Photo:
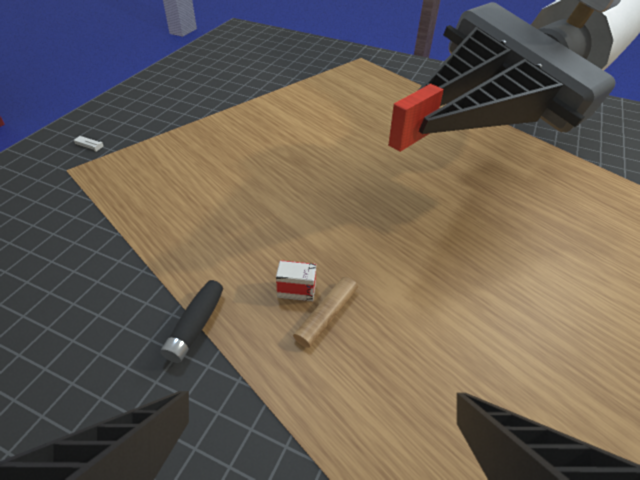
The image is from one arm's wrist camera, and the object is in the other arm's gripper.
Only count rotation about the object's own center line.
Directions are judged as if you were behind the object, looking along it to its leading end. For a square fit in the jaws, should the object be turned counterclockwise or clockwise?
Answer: Counterclockwise

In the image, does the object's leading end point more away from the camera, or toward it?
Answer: Toward

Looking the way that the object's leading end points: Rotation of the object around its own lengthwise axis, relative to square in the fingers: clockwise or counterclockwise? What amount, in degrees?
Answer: Clockwise, 13 degrees
